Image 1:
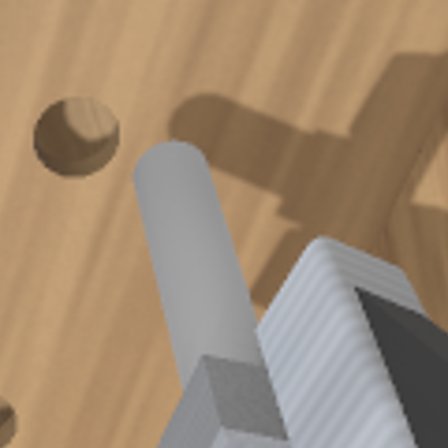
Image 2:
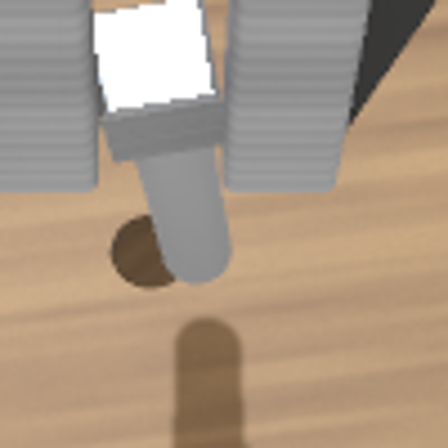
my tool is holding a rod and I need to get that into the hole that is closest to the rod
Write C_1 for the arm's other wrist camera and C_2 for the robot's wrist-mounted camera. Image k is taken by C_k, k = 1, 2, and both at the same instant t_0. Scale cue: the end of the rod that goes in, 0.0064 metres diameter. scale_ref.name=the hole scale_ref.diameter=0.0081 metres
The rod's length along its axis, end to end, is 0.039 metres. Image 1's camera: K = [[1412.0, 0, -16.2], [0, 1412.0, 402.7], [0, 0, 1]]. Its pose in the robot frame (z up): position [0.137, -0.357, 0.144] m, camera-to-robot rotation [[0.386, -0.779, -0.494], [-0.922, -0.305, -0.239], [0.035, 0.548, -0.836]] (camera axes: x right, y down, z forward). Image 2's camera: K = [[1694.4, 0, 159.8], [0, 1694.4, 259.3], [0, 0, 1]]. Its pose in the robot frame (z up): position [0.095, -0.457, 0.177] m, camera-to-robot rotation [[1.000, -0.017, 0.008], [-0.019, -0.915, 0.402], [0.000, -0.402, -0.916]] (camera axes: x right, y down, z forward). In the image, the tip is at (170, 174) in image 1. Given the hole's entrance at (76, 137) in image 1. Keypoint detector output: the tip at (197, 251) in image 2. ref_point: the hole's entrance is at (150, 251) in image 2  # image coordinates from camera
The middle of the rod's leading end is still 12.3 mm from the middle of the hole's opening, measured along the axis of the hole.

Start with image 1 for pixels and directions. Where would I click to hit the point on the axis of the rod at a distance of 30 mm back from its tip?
(233, 401)
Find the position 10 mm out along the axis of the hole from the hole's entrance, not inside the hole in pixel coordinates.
(87, 183)
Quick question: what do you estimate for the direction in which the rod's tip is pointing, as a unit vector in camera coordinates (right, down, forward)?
[-0.04, -0.64, 0.77]
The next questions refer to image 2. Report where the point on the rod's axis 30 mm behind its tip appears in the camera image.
(164, 110)
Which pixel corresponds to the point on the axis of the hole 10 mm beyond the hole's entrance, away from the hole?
(150, 208)
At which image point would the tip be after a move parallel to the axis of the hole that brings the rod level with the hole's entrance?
(194, 302)
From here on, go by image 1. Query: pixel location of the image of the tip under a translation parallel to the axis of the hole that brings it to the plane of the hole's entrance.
(150, 118)
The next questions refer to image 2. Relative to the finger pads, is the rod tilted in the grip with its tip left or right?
Right
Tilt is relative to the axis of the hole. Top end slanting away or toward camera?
toward
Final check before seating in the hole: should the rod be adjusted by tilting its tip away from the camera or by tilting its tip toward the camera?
It should be adjusted by tilting its tip 3° toward the camera.
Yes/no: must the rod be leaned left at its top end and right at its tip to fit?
no
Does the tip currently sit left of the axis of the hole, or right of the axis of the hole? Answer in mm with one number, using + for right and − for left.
4.4
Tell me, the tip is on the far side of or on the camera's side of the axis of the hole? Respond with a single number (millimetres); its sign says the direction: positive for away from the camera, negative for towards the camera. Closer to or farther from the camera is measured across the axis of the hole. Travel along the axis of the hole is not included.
-5.4
